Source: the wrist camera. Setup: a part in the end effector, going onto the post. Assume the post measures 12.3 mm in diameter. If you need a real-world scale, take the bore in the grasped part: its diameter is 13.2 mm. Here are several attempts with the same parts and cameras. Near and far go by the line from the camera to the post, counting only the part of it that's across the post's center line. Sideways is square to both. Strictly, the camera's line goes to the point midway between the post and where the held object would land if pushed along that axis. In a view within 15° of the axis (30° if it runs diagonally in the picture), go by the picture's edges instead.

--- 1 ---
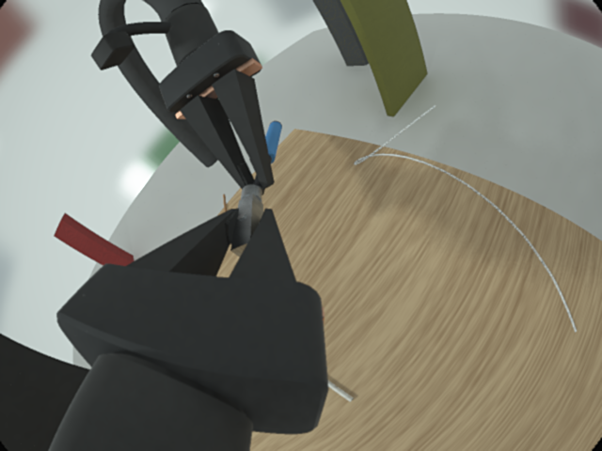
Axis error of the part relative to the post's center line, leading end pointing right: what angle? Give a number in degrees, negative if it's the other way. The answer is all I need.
-7
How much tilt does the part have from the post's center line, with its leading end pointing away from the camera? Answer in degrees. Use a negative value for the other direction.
-1
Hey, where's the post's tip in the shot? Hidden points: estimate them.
(257, 192)
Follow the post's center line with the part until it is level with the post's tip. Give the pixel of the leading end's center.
(252, 191)
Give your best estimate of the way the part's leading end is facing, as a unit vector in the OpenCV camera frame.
[-0.10, -0.75, 0.65]

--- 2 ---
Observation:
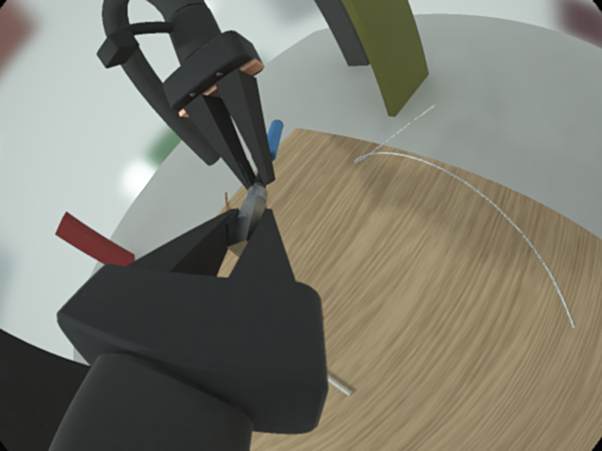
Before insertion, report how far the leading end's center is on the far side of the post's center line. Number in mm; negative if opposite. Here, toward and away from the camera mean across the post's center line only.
0
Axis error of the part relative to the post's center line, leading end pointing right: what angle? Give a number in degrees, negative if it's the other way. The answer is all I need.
0
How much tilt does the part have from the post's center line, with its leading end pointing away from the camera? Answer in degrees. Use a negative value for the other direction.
0
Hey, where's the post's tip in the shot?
(258, 188)
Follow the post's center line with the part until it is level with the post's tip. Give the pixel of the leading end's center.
(258, 188)
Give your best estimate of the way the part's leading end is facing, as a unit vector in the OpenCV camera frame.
[0.02, -0.72, 0.70]

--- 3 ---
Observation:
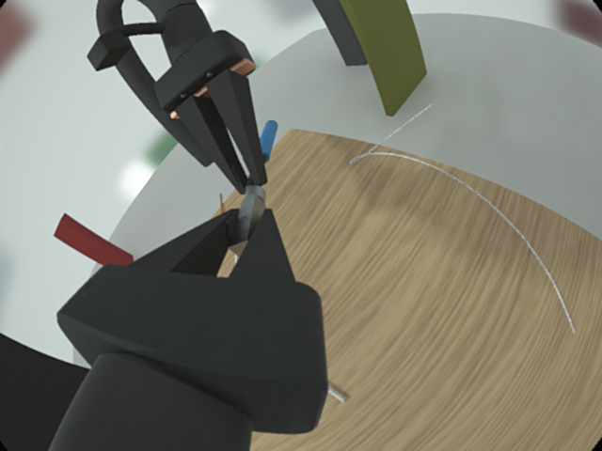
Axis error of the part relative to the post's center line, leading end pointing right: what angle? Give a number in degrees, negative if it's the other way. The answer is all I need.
-2
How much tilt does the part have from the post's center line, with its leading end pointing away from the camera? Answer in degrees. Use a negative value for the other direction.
1
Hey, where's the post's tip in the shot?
(250, 191)
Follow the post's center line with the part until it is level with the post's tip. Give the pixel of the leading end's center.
(256, 192)
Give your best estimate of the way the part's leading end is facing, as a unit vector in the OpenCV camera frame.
[-0.02, -0.72, 0.70]

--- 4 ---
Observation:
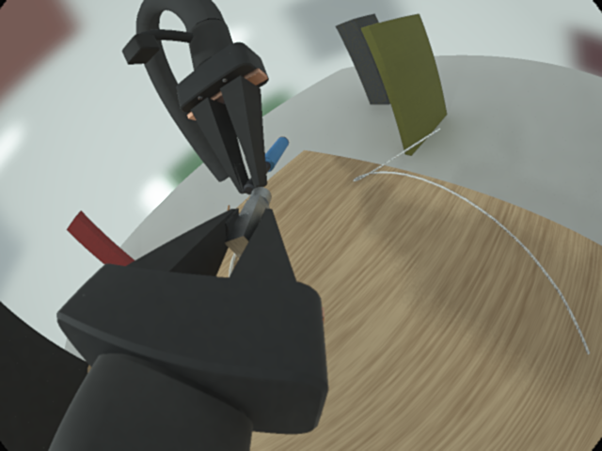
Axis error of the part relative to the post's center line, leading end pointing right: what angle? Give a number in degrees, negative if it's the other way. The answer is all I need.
-5
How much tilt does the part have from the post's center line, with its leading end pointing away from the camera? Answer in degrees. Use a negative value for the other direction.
-3
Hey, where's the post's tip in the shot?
(248, 190)
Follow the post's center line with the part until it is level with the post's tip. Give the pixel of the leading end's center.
(263, 192)
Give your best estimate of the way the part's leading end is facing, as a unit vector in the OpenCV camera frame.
[0.09, -0.66, 0.75]

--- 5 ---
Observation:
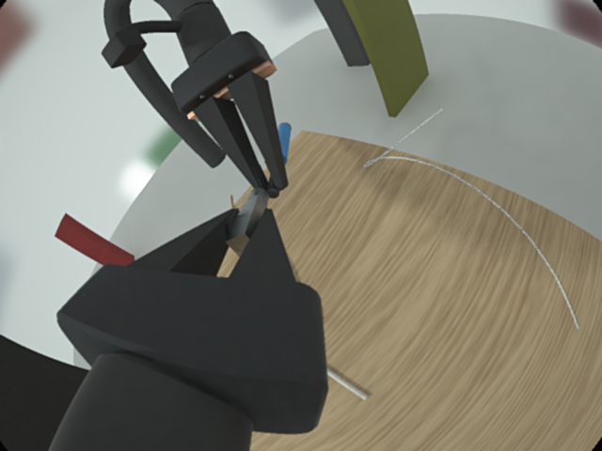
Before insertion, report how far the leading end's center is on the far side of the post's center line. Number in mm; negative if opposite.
4
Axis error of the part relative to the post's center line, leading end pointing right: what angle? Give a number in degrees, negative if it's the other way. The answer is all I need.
3
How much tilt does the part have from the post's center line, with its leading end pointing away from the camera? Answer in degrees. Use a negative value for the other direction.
6
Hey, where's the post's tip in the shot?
(272, 194)
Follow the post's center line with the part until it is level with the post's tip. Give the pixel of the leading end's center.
(259, 195)
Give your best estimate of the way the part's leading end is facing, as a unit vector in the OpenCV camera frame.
[0.04, -0.63, 0.78]

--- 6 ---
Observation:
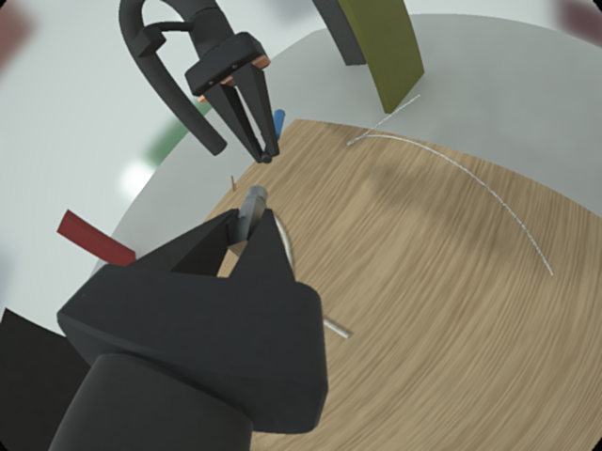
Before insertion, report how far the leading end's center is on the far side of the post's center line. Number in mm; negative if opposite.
0
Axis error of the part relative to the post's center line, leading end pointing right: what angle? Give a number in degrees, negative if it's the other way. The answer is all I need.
0
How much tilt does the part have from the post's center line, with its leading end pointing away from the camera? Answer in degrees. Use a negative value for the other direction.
0
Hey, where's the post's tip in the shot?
(266, 160)
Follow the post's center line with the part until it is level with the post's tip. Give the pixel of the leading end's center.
(266, 160)
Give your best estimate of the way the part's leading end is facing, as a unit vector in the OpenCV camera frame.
[0.02, -0.72, 0.70]
